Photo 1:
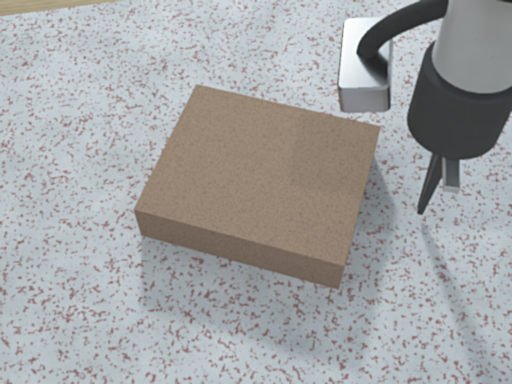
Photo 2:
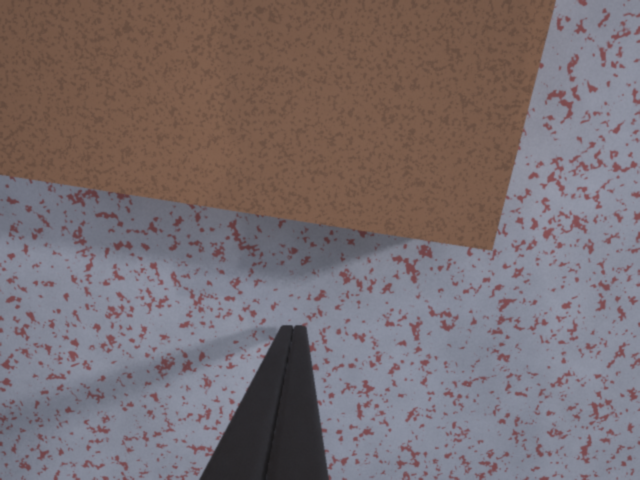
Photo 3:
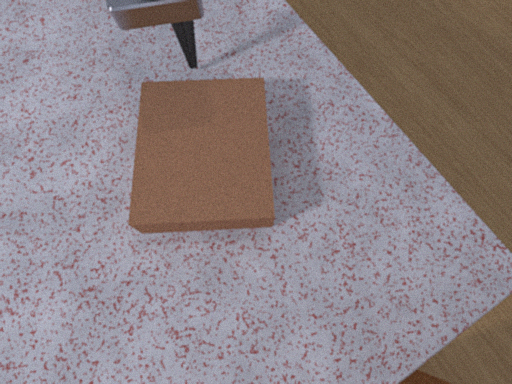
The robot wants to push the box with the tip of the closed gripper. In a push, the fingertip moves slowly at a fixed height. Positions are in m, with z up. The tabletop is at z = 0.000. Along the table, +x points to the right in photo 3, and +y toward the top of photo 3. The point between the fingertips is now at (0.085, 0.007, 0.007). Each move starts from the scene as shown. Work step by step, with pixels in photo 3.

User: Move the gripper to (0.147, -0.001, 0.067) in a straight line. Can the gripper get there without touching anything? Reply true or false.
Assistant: Path of the gripper's tip: (193, 67) to (239, 33)
Height above the table: 0.007 m to 0.067 m
Nothing is in the way.
Answer: true

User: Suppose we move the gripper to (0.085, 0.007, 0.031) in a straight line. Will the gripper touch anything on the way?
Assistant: Path of the gripper's tip: (193, 67) to (190, 52)
Height above the table: 0.007 m to 0.031 m
Nothing is in the way.
Answer: No.

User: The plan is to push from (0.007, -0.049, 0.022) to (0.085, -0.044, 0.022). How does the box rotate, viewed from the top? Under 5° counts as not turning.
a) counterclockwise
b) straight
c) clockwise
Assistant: Center of mass: (205, 152)
Path: (121, 95) to (187, 92)
Looking along the push, its line passes 0.079 m left of the center of mass.
Pushing on the left turns it clockwise.
Answer: c

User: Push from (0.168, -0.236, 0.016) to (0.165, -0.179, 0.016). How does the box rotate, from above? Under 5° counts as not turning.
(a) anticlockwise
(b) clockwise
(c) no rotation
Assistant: Center of mass: (205, 152)
Path: (258, 258) to (255, 203)
Looking along the push, its line passes 0.052 m right of the center of mass.
Pushing on the right turns it counterclockwise.
Answer: a

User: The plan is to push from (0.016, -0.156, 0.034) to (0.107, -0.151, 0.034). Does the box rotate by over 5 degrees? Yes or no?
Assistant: Center of mass: (205, 152)
Path: (109, 174) to (198, 170)
Looking along the push, its line passes 0.028 m right of the center of mass.
Pushing on the right turns it counterclockwise.
Answer: Yes

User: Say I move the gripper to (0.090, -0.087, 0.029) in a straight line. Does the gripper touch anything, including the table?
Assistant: Path of the gripper's tip: (193, 67) to (188, 120)
Height above the table: 0.007 m to 0.029 m
After 0.046 m, a finger hits the box at (183, 80).
Answer: Yes.
